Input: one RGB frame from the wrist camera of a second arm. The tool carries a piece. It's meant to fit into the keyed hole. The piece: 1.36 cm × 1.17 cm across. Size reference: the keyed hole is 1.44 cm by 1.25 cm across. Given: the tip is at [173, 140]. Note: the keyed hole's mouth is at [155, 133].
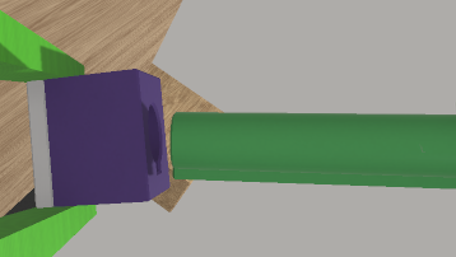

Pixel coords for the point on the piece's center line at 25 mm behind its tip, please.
[301, 143]

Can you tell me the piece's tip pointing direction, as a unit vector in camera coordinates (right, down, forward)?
[-0.98, -0.01, 0.21]

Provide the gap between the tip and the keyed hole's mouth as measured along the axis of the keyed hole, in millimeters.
4.5

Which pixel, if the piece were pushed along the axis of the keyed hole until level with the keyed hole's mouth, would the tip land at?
[152, 142]

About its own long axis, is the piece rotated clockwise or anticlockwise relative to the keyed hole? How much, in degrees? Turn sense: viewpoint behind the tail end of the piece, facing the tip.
0°

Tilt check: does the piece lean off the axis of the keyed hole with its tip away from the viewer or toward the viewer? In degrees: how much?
2° toward

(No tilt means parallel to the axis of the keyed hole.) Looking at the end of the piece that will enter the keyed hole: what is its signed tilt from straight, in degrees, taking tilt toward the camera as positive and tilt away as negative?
2°

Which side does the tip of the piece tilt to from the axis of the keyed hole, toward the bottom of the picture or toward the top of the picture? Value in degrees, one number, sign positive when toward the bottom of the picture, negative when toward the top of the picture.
-6

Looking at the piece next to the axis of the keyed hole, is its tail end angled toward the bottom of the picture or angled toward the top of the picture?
Down

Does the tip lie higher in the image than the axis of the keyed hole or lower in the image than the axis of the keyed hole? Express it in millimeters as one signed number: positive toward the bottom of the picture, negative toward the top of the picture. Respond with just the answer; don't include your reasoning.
1.8

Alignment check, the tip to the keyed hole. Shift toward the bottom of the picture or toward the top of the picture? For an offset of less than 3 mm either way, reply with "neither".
neither
